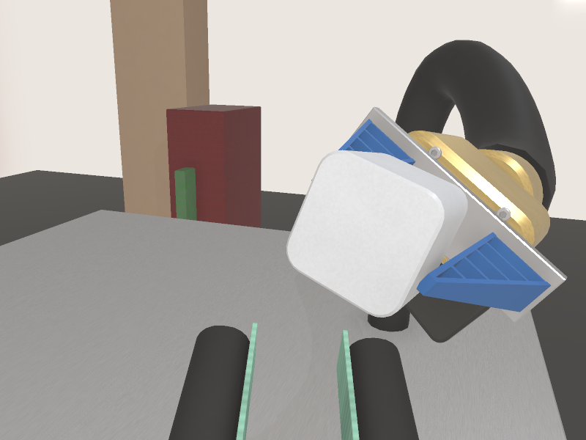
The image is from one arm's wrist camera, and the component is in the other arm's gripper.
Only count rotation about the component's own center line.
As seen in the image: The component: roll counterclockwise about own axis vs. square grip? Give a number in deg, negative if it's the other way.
17

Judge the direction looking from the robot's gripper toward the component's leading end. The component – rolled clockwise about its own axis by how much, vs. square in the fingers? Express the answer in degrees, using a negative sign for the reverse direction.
17
